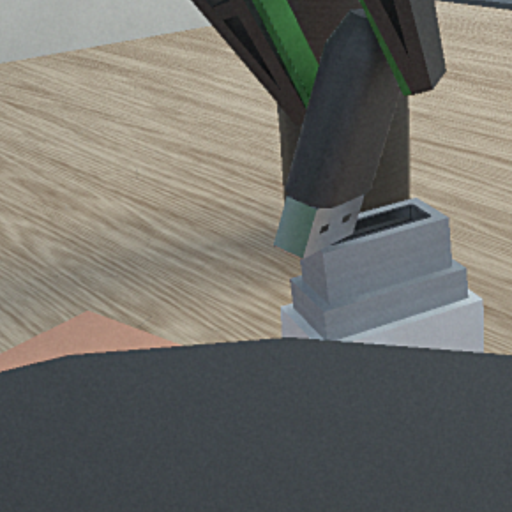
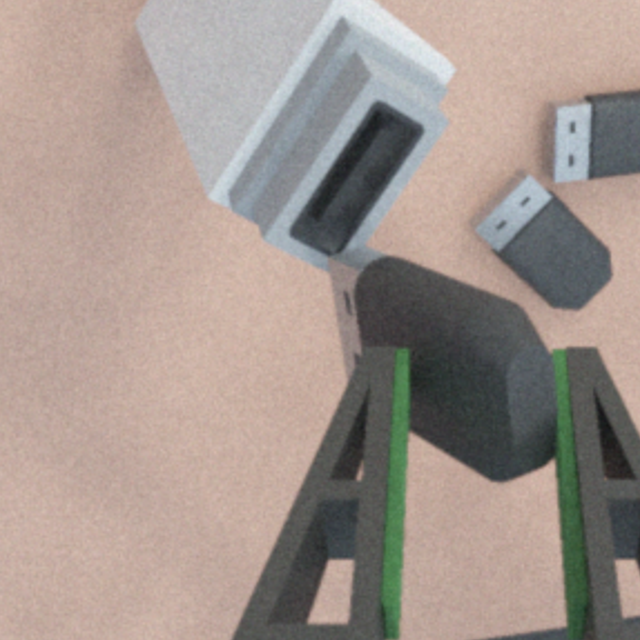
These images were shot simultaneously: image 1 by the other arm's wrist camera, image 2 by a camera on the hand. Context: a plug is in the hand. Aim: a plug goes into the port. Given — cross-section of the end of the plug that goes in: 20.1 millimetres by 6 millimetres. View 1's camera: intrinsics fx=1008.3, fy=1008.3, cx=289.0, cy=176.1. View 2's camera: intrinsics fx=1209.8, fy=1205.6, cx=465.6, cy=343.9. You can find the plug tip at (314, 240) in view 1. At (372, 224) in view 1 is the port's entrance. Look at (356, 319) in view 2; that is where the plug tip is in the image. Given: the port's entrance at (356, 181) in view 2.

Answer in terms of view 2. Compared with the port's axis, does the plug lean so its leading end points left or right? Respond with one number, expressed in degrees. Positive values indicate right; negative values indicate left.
-20
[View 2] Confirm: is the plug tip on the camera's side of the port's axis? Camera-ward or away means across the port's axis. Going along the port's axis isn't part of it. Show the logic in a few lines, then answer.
View 2: leading end at (356, 319), port at (356, 181)
View 1: leading end at (314, 240), port at (372, 224)
Let g be the gap along the axis, d the offset away from view 2's camera, and s the offset to the right in view 2
s ≈ -7.7 mm
In view 2 it looks 17.0 mm out along the axis: 0.44 g + 0.89 d + 0.05 s = 17.0
In view 1 it looks -1.9 mm out along the axis: 0.92 g - 0.39 d - 0.07 s = -1.9
Solving: g = 4.7 mm, d = 17.2 mm
Final answer: No
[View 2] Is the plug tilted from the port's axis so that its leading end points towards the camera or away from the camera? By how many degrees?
Away, 6°
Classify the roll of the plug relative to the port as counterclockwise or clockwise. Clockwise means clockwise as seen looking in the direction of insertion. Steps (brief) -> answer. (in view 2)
Across its leading end, its midline runs from (345, 251) to (366, 385)
Matched to the port, that would run from (386, 254) to (325, 384)
So it's rolled about 38° counterclockwise
Final answer: Counterclockwise
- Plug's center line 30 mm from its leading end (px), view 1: (360, 82)
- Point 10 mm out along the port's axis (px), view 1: (367, 176)
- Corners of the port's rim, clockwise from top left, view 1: (317, 232), (410, 205), (427, 216), (331, 243)
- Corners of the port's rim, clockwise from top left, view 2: (378, 106), (418, 130), (334, 253), (294, 232)
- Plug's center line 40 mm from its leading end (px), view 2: (523, 403)
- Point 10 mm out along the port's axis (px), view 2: (371, 213)
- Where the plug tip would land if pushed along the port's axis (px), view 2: (349, 303)
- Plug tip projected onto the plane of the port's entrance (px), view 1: (317, 263)
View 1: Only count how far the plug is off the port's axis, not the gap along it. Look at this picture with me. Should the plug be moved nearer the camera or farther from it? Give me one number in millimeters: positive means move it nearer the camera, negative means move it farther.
-15.1 mm
